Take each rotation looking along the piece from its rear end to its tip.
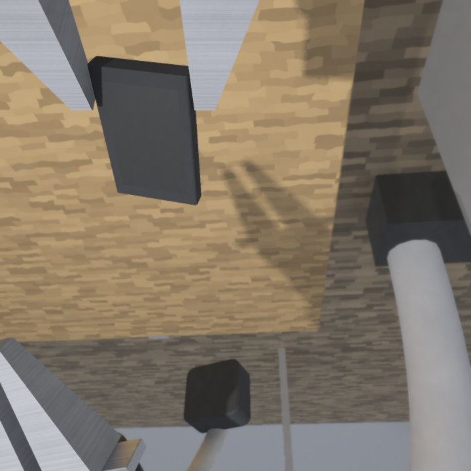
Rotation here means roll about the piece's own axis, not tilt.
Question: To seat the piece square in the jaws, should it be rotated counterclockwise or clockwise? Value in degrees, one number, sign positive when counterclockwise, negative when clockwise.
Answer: +14
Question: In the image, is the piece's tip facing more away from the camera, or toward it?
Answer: Away
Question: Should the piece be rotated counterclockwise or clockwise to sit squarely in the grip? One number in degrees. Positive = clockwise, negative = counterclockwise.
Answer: -14
